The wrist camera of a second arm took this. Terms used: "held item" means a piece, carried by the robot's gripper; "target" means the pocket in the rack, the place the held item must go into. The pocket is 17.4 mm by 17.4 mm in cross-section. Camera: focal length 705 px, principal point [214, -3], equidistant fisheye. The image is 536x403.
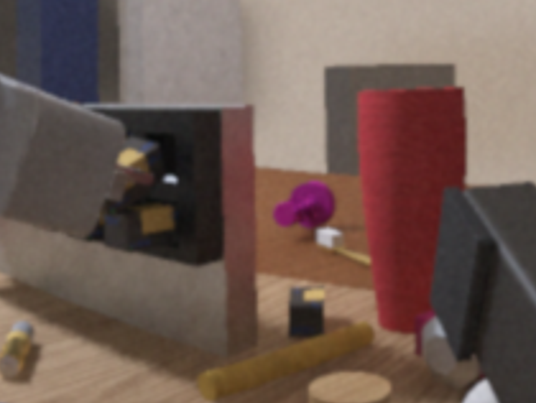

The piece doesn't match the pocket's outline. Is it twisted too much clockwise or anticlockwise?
clockwise

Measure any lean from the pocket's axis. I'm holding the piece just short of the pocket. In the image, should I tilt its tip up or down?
Down

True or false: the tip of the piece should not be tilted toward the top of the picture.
True

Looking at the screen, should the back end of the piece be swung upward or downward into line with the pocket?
upward
